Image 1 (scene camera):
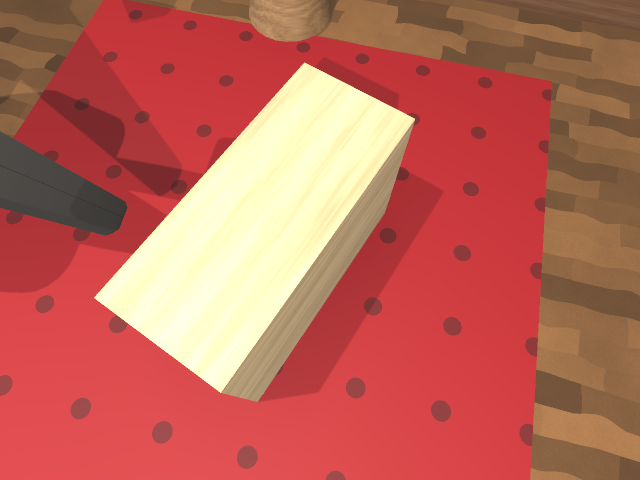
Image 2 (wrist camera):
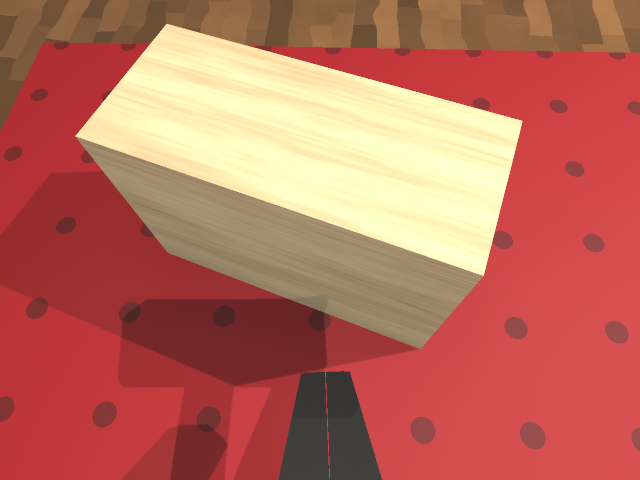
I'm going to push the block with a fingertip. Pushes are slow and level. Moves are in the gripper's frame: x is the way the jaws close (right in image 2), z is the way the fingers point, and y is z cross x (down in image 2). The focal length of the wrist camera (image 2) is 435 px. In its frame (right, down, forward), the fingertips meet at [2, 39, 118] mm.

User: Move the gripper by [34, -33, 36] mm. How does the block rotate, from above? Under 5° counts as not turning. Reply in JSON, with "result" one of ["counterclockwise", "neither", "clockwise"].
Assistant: {"result": "counterclockwise"}

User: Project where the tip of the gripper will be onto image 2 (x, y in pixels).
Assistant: [425, 220]

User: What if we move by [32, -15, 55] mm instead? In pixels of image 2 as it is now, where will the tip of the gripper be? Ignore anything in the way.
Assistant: [406, 251]

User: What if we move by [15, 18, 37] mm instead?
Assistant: [366, 354]
